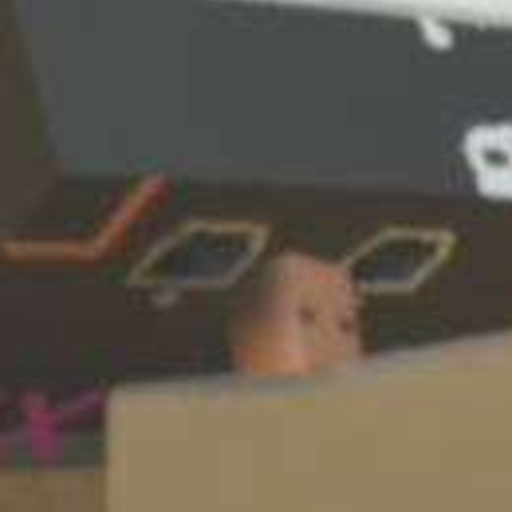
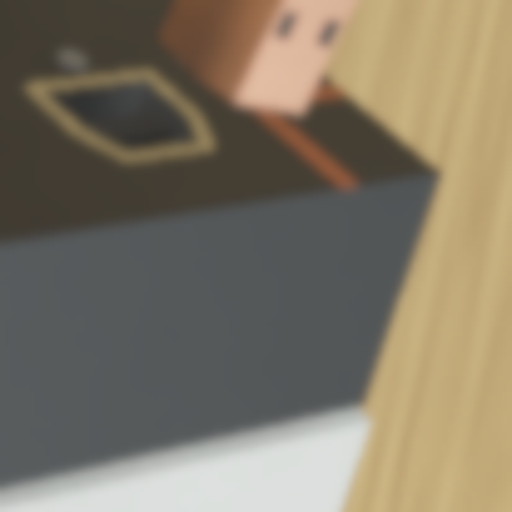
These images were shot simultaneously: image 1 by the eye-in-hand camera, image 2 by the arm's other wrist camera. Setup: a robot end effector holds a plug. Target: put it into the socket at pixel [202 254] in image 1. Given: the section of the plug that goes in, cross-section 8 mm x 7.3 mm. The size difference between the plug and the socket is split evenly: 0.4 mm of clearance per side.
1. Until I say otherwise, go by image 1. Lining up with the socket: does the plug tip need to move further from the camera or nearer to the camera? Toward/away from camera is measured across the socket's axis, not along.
Further

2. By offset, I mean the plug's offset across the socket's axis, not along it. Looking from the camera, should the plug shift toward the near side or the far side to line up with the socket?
Far side

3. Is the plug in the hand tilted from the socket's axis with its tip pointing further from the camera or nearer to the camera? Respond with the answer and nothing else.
Further

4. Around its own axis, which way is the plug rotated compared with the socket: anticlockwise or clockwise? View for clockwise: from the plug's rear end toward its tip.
Clockwise

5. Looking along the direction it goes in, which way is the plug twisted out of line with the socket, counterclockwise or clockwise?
It's twisted 4° clockwise out of line.

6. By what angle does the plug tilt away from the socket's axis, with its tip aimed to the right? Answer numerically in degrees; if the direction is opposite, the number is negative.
9

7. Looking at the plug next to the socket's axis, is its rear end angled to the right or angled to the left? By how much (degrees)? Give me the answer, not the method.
9° left
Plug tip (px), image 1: [292, 282]
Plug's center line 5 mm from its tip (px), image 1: [299, 335]
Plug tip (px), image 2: [235, 80]
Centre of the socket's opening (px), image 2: [128, 116]
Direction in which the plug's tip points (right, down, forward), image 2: [-0.43, 0.88, 0.22]
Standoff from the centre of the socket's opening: 0.81 cm
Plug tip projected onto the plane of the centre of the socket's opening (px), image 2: [201, 194]
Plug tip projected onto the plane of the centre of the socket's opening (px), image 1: [264, 195]
